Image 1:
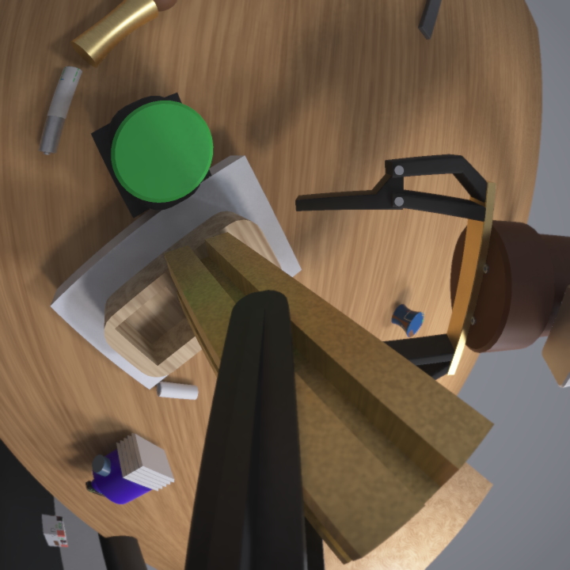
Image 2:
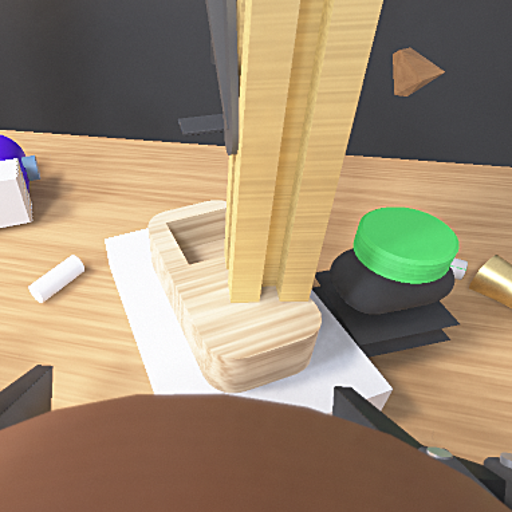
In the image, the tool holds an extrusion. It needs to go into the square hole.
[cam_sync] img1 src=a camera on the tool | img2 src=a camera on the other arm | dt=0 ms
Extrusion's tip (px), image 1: (204, 272)
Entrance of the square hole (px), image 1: (160, 329)
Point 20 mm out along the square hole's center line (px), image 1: (168, 354)
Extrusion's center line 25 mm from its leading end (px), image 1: (222, 296)
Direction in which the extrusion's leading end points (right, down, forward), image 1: [-0.49, -0.39, 0.78]
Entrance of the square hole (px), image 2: (209, 234)
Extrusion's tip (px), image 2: (263, 274)
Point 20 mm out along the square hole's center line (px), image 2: (209, 198)
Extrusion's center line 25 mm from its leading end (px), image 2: (270, 227)
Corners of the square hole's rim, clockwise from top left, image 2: (165, 222), (226, 207), (256, 246), (189, 265)
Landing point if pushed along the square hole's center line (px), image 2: (263, 276)
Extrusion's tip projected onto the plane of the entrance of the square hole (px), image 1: (203, 271)
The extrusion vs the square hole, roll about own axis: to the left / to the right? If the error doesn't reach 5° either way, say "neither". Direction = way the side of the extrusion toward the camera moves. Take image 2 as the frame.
Left
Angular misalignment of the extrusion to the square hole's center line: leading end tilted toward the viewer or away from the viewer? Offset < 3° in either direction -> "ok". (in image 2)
ok
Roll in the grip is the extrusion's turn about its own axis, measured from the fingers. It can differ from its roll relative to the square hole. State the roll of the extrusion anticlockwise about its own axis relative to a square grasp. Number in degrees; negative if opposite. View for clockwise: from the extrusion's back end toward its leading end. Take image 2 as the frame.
-5.3
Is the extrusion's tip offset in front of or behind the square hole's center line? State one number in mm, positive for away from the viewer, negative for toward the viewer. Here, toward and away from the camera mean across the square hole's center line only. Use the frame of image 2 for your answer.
-25.2
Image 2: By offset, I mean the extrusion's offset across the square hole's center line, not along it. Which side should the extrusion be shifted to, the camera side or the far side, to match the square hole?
The far side, 25.2 mm.
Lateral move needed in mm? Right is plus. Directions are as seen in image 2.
-24.8 mm
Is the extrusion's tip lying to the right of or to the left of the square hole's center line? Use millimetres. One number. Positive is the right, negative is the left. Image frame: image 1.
30.4
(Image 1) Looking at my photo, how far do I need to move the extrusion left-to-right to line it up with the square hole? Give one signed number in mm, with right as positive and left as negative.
-30.4 mm
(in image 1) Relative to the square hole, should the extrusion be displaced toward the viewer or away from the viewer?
Away from the viewer
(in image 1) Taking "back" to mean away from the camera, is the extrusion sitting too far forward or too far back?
too far forward
